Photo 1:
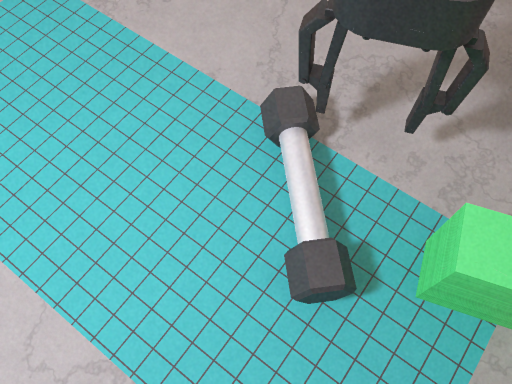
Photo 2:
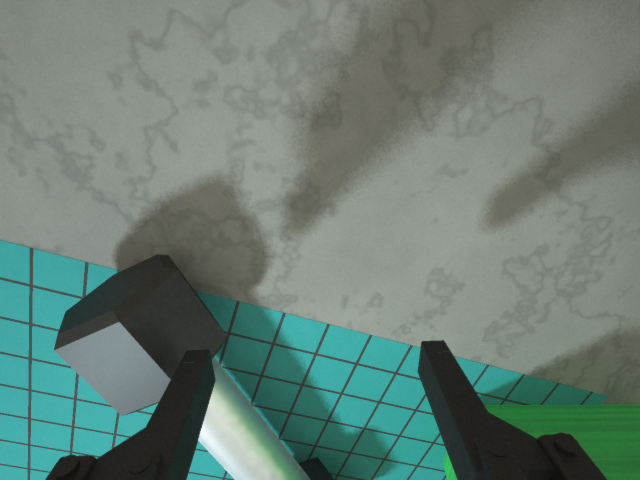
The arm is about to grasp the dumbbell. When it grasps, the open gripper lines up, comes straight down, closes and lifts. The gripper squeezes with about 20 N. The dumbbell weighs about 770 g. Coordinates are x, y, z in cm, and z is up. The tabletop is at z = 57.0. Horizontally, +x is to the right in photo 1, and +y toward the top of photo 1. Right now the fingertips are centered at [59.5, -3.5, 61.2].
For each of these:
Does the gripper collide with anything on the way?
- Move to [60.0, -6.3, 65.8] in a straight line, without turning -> No
